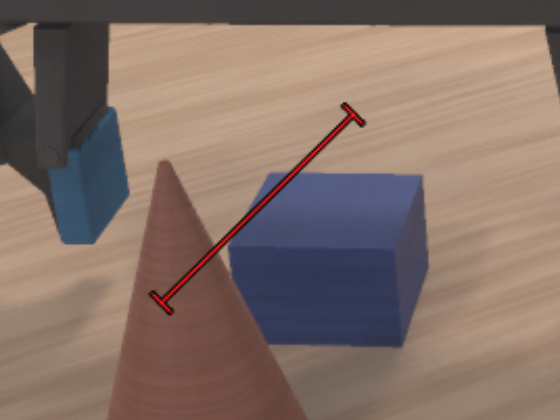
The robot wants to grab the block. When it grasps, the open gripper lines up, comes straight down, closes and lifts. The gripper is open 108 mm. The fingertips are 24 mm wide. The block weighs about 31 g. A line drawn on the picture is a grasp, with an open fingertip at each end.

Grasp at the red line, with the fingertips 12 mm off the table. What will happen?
A finger catches its edge, and pushes it aside.
